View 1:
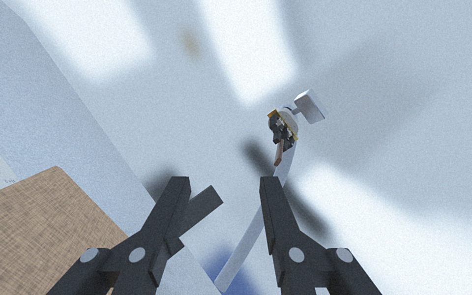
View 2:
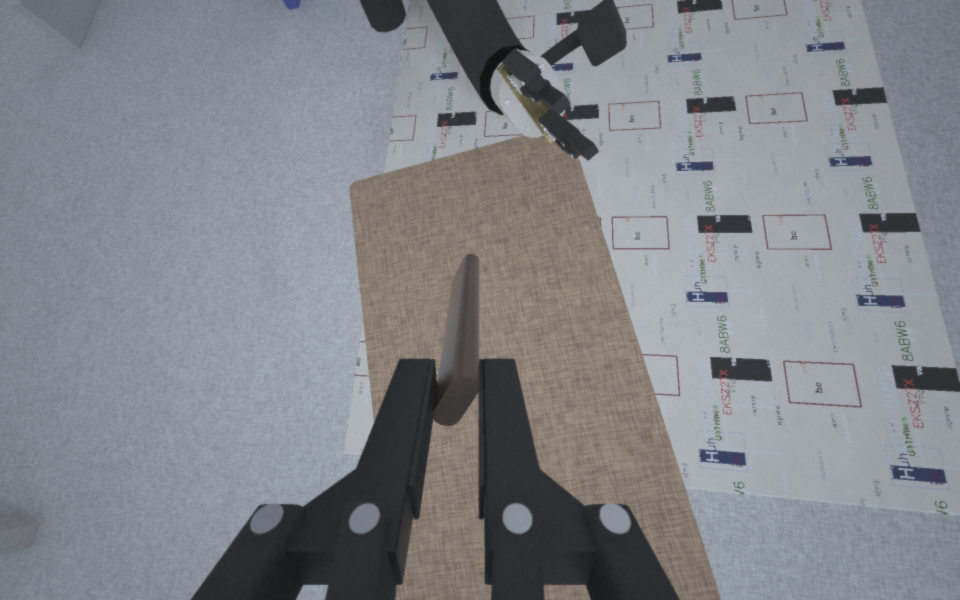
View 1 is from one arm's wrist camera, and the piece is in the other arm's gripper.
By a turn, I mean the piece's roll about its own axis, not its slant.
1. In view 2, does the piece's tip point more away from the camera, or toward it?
away
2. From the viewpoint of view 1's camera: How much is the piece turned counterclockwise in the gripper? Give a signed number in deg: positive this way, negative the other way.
26
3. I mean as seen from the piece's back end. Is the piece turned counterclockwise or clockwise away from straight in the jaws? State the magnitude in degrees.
clockwise, 26 degrees
